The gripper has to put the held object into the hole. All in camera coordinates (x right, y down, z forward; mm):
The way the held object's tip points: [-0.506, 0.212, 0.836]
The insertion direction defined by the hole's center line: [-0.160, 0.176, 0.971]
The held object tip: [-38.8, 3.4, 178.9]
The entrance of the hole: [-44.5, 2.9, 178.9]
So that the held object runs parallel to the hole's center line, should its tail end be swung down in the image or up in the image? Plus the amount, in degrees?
down, 3°
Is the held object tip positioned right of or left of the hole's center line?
right
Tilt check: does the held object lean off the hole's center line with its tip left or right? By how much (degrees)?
left, 21°
